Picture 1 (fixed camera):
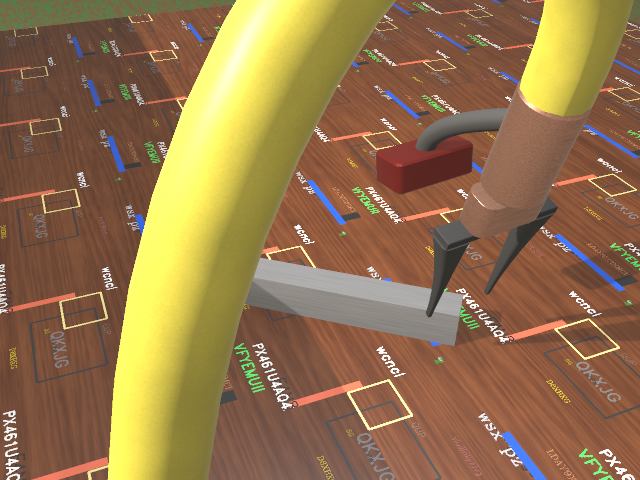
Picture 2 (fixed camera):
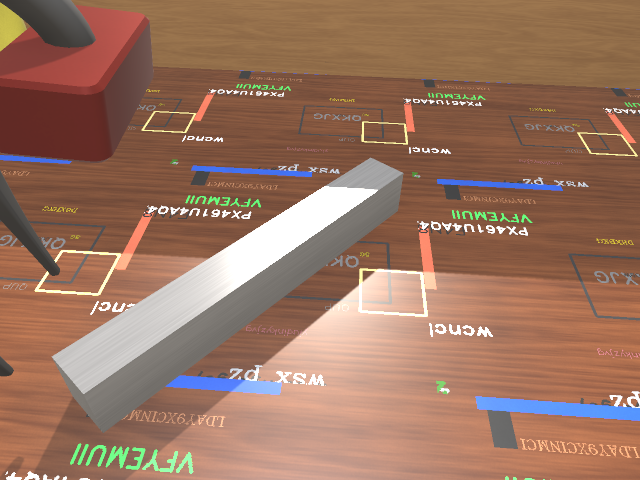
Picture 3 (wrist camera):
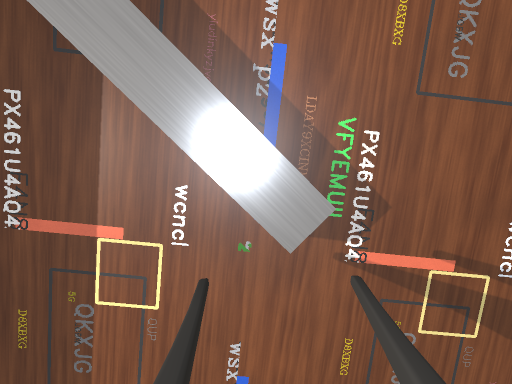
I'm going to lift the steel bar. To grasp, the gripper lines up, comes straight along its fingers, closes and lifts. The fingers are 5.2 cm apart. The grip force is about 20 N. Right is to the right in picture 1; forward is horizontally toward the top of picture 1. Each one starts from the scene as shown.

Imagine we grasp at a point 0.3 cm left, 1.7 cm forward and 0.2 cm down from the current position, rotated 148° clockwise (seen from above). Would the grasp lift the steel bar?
No.

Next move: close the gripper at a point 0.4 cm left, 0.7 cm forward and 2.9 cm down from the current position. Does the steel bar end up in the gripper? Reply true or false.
false

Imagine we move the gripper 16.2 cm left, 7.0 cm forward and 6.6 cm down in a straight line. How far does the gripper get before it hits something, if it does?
About 5.1 cm

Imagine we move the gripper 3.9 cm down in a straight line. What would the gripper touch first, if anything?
Nothing

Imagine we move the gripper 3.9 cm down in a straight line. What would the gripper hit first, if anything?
Nothing
